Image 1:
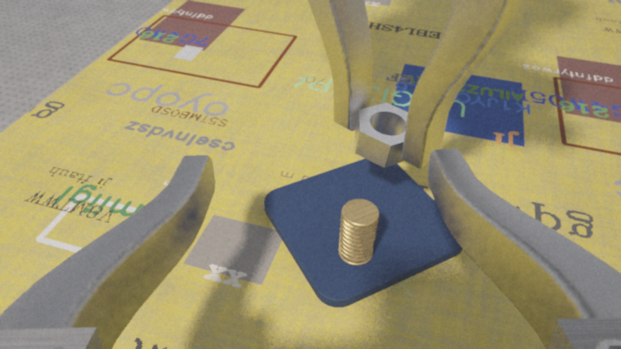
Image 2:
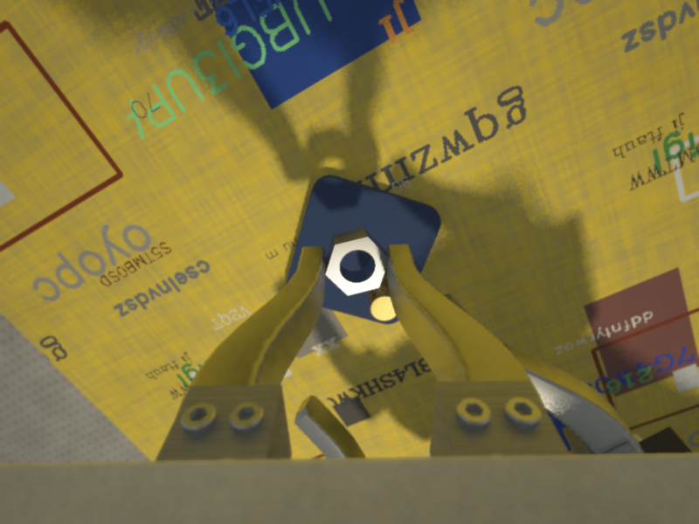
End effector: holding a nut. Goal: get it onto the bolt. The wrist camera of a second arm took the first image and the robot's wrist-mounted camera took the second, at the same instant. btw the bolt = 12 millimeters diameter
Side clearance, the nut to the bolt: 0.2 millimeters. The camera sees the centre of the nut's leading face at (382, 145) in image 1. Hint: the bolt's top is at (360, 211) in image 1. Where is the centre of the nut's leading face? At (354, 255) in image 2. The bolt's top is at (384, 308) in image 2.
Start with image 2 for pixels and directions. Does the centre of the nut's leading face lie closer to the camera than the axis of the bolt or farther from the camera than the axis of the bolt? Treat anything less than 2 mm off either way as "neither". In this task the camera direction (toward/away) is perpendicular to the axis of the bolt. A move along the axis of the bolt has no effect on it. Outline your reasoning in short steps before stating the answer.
Image 2: leading end at (354, 255), bolt at (384, 308)
Image 1: leading end at (382, 145), bolt at (360, 211)
Let g be the gap along the axis, d the offset away from image 2's camera, and s the offset to the right in image 2
s ≈ -9.5 mm
In image 2 it looks -20.5 mm out along the axis: 0.5 g + 0.86 d + 0.05 s = -20.5
In image 1 it looks 23.4 mm out along the axis: 0.7 g - 0.63 d - 0.35 s = 23.4
Solving: g = 5.1 mm, d = -26.2 mm
Answer: closer
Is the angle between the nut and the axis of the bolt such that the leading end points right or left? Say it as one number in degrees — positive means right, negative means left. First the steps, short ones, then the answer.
Leading end at (354, 255)
10 mm back along its center line: (357, 266)
If it were straight, that would be at (354, 266)
The difference has a component of 3.0 px right
At about 2.96 px/mm, that's 3.0 / 2.96 = 1.0 mm
Its tail end leans asin(1.0 / 10) = 6° that way, so its leading end points left
Answer: -6
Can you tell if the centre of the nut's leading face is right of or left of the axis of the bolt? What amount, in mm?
left, 9.5 mm
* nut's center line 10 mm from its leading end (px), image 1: (388, 123)
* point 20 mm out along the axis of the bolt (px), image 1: (366, 162)
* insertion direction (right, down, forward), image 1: [-0.02, 0.74, 0.67]
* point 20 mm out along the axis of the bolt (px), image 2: (389, 337)
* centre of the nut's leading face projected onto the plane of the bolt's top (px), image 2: (354, 250)
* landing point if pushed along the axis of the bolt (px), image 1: (380, 157)
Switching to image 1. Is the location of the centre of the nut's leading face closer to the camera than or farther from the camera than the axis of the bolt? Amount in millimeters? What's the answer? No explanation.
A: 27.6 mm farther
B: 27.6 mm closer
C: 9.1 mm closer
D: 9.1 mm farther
A
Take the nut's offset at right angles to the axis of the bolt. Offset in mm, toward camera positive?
-27.6 mm
